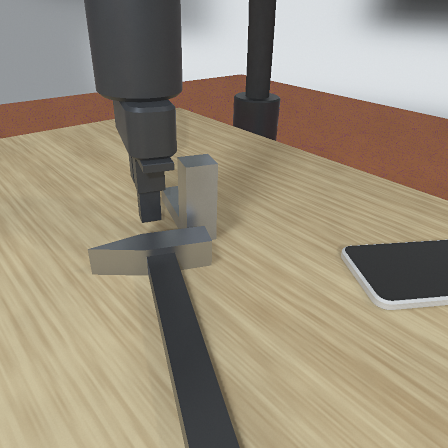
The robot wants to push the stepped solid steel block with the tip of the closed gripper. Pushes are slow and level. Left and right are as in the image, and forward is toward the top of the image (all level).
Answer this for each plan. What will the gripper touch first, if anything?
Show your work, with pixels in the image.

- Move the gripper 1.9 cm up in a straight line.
Path of the gripper's tip: (150, 218) to (148, 199)
Height above the table: 1.7 cm to 3.6 cm
Nothing is in the way.
Answer: Nothing
